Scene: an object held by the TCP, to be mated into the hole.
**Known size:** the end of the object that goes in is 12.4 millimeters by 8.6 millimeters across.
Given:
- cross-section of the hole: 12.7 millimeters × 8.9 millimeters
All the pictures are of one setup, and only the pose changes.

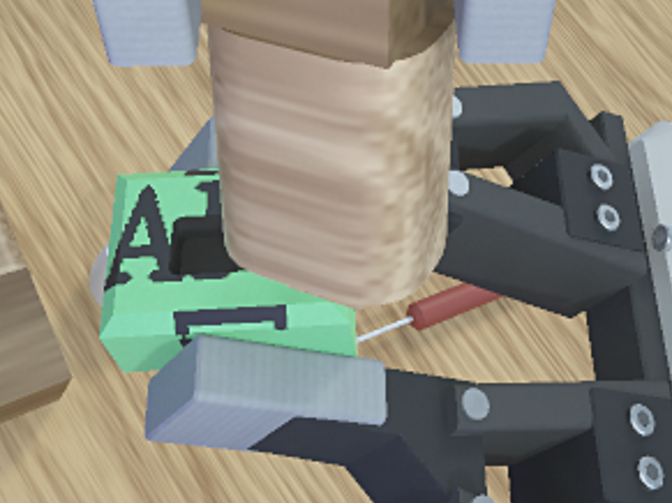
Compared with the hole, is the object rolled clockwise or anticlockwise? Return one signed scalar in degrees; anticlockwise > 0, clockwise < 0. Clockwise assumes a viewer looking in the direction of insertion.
-26
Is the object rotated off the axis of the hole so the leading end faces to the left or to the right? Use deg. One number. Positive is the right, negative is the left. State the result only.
-11
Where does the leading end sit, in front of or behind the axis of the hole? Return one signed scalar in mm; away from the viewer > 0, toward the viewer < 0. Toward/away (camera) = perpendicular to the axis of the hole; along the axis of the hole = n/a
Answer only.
-12.8

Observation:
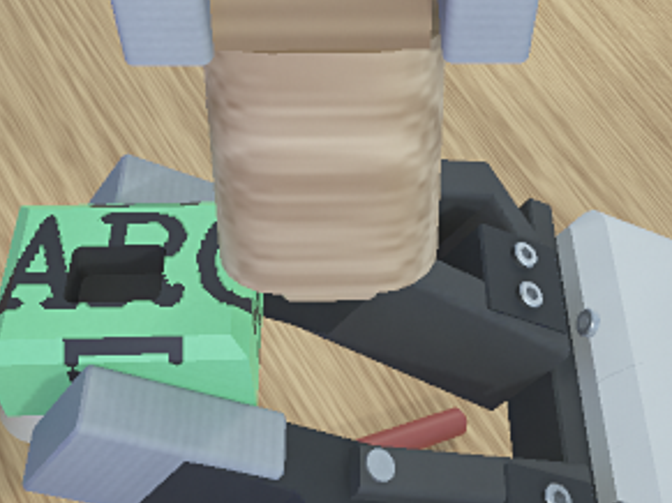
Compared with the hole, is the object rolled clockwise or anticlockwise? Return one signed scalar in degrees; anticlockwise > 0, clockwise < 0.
0
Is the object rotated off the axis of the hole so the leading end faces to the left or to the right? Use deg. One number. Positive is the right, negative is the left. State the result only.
-4
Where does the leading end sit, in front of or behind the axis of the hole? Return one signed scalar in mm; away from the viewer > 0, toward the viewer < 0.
-8.8

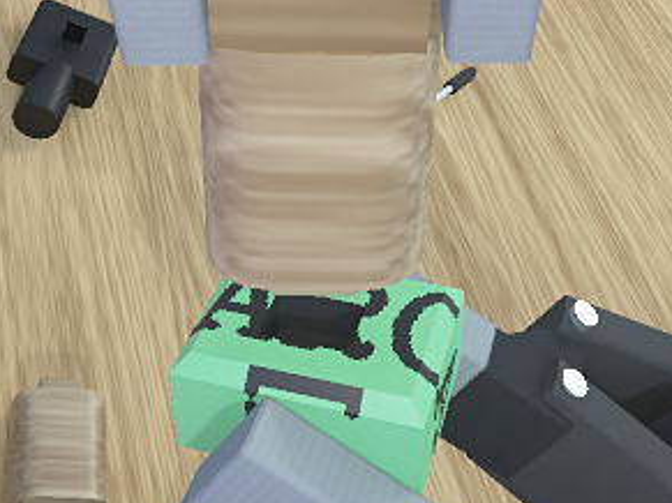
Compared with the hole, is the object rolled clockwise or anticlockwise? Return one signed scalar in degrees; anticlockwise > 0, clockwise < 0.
16
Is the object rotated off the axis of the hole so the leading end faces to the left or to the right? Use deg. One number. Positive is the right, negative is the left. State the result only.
-2
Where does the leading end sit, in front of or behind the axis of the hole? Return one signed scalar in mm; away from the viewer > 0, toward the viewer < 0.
1.9

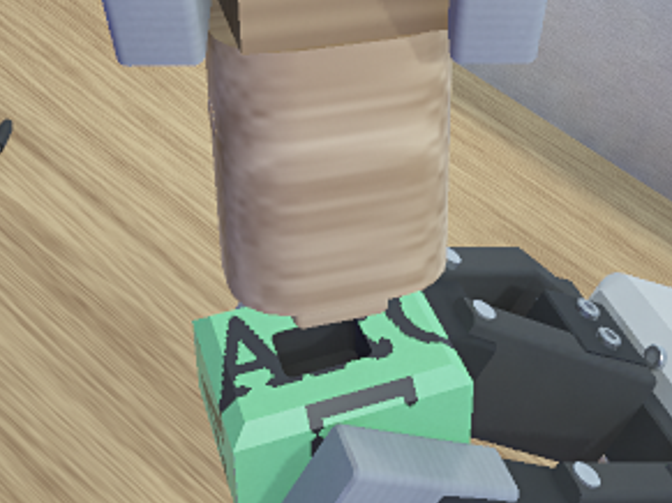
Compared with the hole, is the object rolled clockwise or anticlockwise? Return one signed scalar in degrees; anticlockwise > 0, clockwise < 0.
-4
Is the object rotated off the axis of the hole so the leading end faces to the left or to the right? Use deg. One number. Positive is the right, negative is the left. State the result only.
0
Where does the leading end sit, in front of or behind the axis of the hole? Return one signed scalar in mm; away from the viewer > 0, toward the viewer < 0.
-7.0

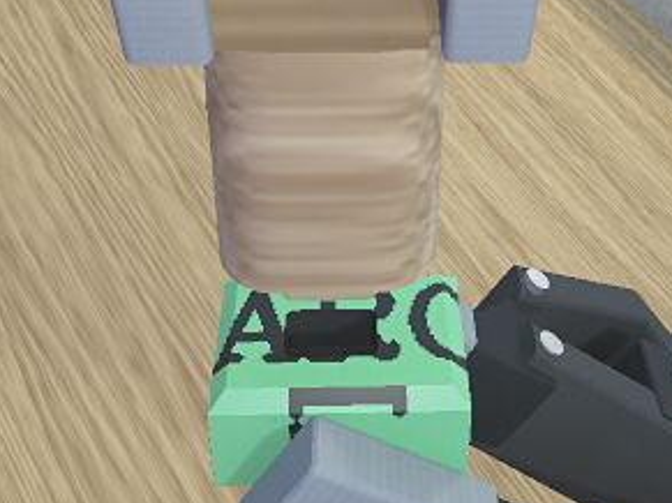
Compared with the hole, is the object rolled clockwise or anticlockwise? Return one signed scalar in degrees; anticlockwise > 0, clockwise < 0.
0
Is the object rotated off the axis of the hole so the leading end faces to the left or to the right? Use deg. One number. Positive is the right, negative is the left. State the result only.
0
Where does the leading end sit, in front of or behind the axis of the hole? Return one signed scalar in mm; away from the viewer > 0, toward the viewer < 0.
0.0

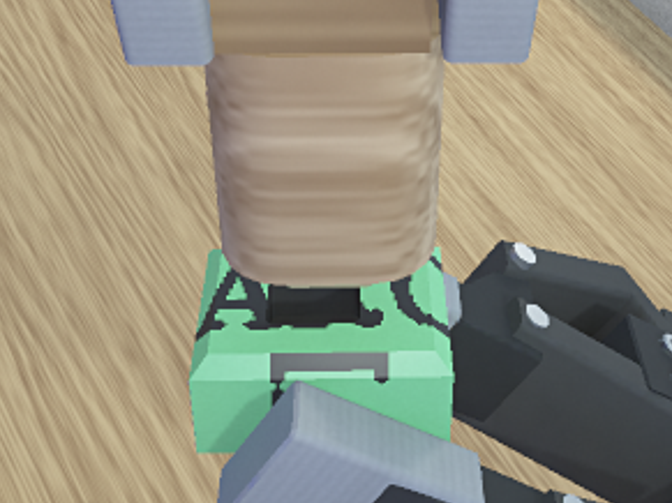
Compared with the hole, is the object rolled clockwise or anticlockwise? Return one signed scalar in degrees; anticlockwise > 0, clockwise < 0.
0
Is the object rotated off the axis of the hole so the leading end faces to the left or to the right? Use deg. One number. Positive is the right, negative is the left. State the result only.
0
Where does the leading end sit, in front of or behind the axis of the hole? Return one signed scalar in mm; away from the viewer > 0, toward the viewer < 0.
0.2
